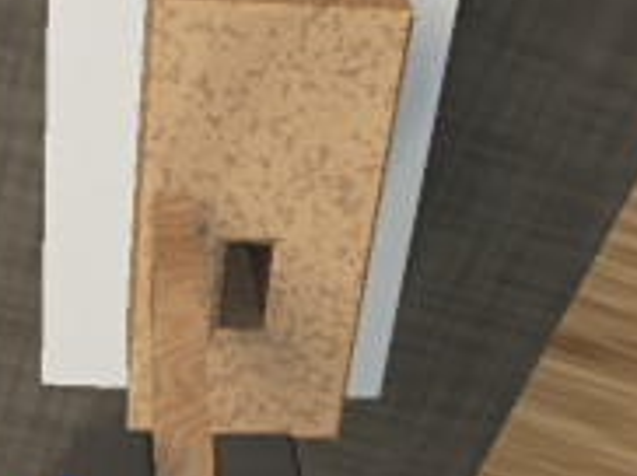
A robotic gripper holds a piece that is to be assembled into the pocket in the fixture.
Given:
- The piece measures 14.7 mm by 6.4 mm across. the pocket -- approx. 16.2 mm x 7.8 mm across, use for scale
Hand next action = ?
Roll the piece 3 degrees clockwise, as seen from its tail end. Shift the piece 10.7 mm right and 12.1 mm away from the camera. Then slide it straight in.
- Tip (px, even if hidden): [172, 237]
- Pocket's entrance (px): [245, 292]
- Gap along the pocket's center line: 1.4 mm
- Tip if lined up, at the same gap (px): [246, 295]
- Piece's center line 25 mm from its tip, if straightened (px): [177, 314]
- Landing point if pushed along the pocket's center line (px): [171, 233]
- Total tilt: 1 degree
